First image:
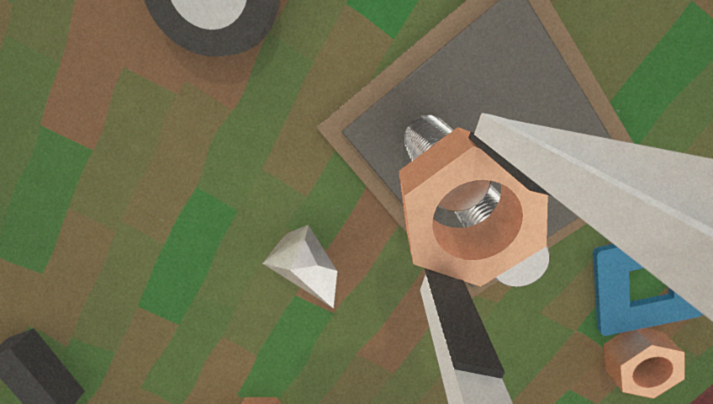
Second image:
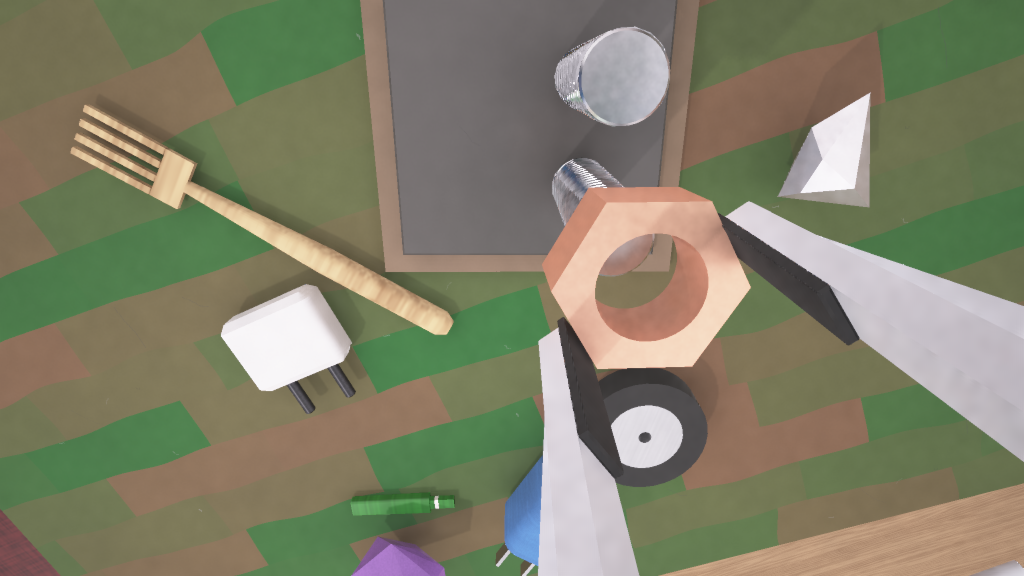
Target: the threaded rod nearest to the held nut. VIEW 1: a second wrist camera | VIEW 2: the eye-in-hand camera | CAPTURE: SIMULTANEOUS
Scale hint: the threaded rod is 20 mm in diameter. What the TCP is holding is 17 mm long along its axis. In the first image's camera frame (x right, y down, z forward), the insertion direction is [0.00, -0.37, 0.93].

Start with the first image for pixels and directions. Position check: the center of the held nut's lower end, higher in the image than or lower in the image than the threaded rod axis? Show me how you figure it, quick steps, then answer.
Leading end at (461, 193), threaded rod at (459, 182)
Gap along the axis ≈ 11.8 mm
Pushed straight on, it lands at (452, 180)
Its miss has a component of 2.3 px toward the top of the picture
Scale that way ≈ 3.23 px/mm
Offset = 2.3 / 3.23 = 0.7 mm
Answer: Higher
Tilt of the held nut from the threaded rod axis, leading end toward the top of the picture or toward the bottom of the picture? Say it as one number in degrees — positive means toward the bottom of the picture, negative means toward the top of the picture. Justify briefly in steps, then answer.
Leading end at (461, 193)
10 mm back along its center line: (470, 209)
If it were straight, that would be at (471, 206)
The difference has a component of 2.3 px toward the bottom of the picture
At about 3.77 px/mm, that's 2.3 / 3.77 = 0.6 mm
Its back end leans asin(0.6 / 10) = 3° that way, so its leading end points toward the top of the picture
Answer: -3
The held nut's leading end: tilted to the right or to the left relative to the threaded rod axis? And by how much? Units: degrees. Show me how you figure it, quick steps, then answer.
Leading end at (461, 193)
10 mm back along its center line: (470, 209)
If it were straight, that would be at (471, 206)
The difference has a component of 0.6 px to the left
At about 4.02 px/mm, that's 0.6 / 4.02 = 0.1 mm
Its back end leans asin(0.1 / 10) = 1° that way, so its leading end points to the right
Answer: Right, 1°
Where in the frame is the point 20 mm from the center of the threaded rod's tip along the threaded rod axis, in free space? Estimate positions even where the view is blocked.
(477, 206)
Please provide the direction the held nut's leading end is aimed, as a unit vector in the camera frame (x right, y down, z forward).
[0.01, -0.42, 0.91]
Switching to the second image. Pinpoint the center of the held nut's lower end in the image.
(628, 262)
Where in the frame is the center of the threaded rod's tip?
(613, 238)
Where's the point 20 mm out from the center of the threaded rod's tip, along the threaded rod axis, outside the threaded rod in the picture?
(631, 267)
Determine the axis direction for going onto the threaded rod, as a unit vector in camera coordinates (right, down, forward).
[0.00, -0.37, 0.93]
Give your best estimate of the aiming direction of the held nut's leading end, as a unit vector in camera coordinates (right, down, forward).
[-0.05, -0.33, 0.94]
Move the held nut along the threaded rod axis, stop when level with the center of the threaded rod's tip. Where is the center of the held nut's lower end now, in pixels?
(618, 246)
